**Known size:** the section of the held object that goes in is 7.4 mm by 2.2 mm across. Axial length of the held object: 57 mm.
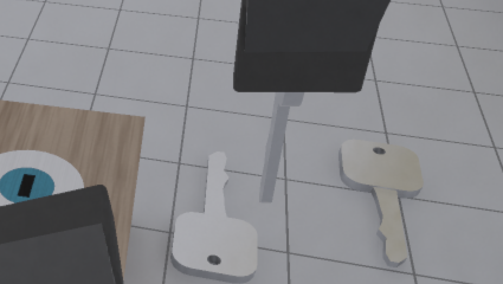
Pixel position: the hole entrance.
(26, 185)

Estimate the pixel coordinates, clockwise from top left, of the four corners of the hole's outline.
(23, 173), (35, 175), (29, 197), (16, 196)

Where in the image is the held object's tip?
(264, 199)

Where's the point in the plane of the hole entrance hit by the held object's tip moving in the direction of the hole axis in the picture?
(260, 209)

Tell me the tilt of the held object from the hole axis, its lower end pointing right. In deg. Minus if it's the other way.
7

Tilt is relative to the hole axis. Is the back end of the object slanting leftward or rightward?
It slants leftward.

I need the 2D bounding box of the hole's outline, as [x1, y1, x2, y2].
[16, 173, 35, 197]

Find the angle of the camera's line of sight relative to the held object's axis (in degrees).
44°

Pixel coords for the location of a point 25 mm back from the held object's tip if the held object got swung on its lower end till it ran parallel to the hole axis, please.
(295, 106)

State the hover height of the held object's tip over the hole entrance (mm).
3.2 mm

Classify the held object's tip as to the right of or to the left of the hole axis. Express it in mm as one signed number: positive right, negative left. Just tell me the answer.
53.3

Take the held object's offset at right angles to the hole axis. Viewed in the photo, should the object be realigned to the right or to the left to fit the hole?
Left

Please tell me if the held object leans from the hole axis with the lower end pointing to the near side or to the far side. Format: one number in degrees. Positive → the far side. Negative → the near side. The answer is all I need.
5

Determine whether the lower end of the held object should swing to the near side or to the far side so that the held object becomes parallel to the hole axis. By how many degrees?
Near side, 5°

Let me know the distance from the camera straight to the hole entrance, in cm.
17.0 cm

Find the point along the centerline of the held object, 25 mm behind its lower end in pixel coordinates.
(279, 111)

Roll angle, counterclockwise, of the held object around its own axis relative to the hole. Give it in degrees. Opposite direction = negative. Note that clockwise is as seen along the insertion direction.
1
